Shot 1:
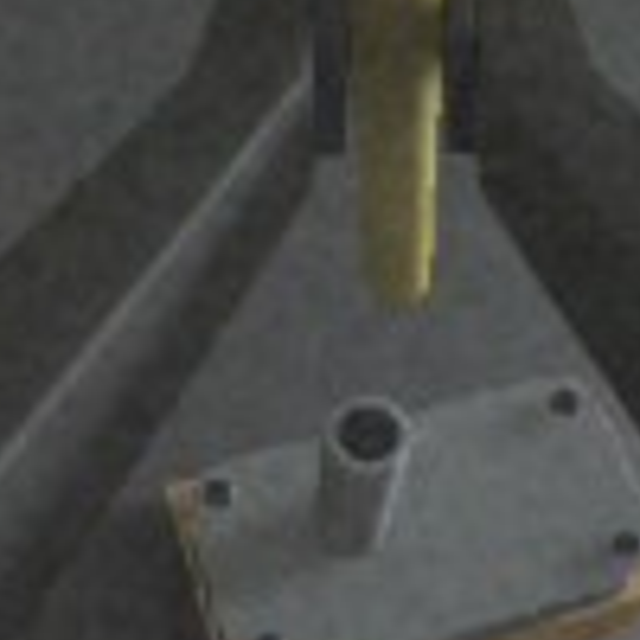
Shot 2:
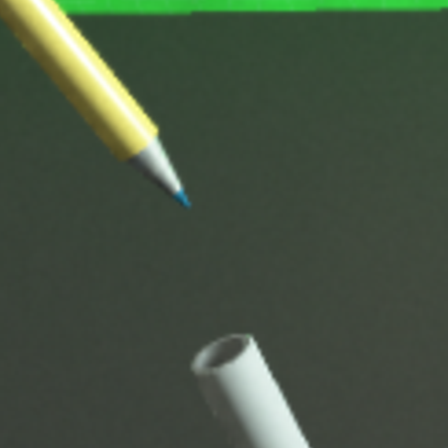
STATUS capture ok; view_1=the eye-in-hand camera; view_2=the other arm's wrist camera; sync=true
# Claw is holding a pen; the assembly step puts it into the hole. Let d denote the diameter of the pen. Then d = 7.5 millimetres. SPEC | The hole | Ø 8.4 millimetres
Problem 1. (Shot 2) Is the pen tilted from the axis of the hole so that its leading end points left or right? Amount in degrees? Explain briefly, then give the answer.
Leading end at (187, 206)
30 mm back along its center line: (65, 55)
If it were straight, that would be at (98, 33)
The difference has a component of 40.2 px left
At about 6.83 px/mm, that's 40.2 / 6.83 = 5.9 mm
Its back end leans asin(5.9 / 30) = 11° that way, so its leading end points right
=> 11° right
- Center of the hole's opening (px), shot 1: (368, 433)
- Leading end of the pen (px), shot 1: (396, 308)
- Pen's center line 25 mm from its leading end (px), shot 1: (395, 239)
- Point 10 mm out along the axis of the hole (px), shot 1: (375, 403)
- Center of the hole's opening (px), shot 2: (220, 353)
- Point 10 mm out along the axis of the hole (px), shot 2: (193, 302)
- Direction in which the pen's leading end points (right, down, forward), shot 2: [0.55, 0.72, 0.42]
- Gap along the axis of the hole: 23.5 mm
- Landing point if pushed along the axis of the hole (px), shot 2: (251, 328)
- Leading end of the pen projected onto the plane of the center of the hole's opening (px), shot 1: (378, 388)
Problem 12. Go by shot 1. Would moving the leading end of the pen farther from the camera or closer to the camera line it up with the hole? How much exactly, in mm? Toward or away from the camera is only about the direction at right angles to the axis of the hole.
6.8 mm closer
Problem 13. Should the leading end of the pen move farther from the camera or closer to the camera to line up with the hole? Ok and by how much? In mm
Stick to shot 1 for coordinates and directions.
6.8 mm closer
